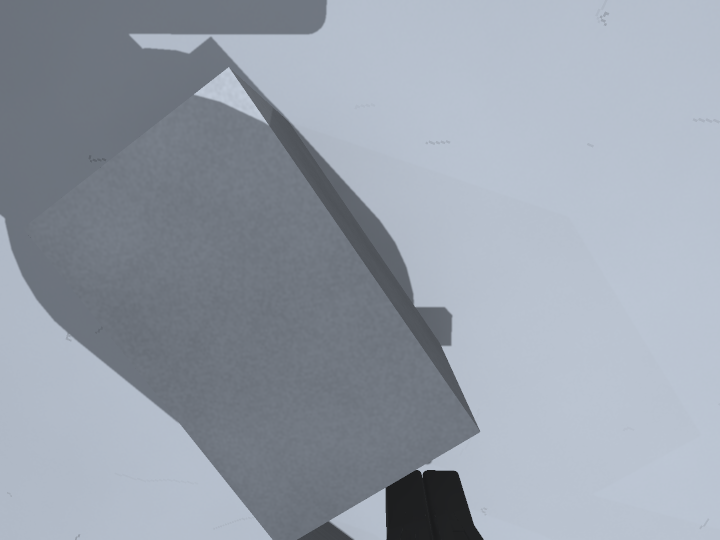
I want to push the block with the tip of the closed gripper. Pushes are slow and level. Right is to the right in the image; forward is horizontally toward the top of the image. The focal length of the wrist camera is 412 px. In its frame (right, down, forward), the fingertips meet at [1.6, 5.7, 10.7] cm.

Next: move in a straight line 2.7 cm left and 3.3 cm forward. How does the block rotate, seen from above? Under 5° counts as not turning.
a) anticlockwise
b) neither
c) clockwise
c

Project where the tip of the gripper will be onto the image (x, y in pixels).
[315, 370]

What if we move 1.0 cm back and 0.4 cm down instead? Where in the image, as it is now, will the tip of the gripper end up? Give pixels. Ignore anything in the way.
[420, 510]

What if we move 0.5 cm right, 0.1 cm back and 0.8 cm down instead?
[436, 472]

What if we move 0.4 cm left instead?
[405, 489]
